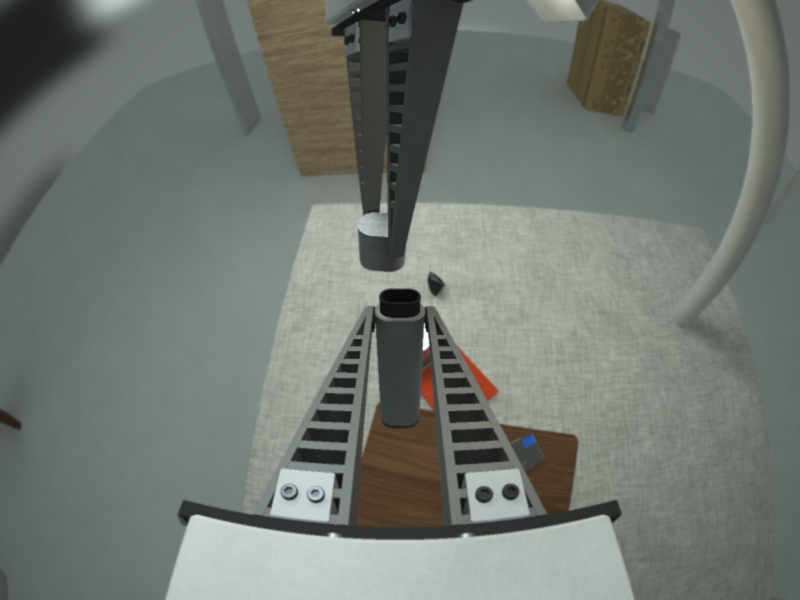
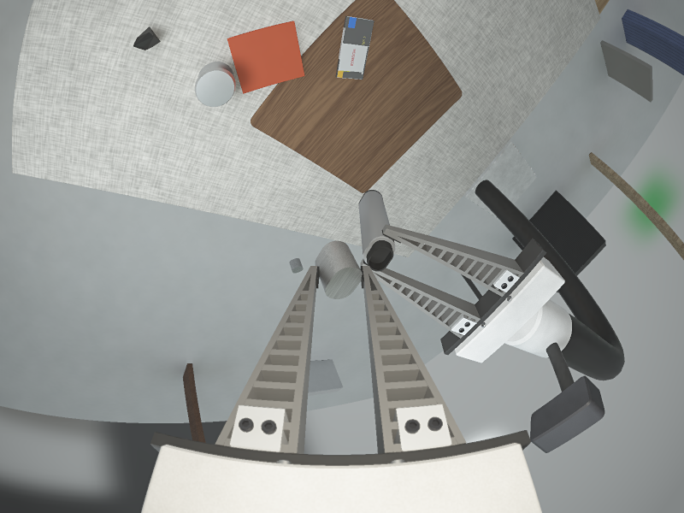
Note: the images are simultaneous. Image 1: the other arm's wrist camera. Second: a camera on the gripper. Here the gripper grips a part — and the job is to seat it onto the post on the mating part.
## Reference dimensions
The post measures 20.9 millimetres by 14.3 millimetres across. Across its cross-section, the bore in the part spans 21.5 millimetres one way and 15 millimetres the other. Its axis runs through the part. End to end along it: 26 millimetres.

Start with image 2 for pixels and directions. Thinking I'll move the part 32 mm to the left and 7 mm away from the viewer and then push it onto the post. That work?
Not yet. That move goes the wrong way. Tilt the part's tail end 17.5 deg to the left and 7.8 deg toward the viewer, pivoting on its leading end. Turn it 3.6 deg anticlockwise, as seen from its tail end. Move the part 32 mm to the right and 7 mm away from the viewer. Then slide it straight on.

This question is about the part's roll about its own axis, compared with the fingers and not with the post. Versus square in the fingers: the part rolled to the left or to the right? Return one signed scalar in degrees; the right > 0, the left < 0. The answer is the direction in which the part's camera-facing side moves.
+31.2

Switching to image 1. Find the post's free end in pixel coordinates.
(400, 295)

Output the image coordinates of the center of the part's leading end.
(382, 259)

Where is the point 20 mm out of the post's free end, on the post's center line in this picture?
(400, 260)

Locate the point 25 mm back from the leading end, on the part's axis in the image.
(382, 225)

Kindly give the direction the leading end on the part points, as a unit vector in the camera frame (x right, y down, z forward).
[-0.04, 0.62, 0.79]

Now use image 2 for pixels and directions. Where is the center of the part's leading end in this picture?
(331, 256)

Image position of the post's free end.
(380, 259)

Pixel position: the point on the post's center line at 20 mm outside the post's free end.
(383, 277)

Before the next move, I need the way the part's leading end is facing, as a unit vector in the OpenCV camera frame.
[-0.30, -0.62, 0.73]

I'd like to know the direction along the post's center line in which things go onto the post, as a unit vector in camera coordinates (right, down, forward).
[0.01, -0.56, 0.83]

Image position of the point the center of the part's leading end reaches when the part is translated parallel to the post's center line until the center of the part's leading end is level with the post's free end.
(332, 252)

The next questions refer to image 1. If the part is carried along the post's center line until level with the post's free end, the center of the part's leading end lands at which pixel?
(382, 266)
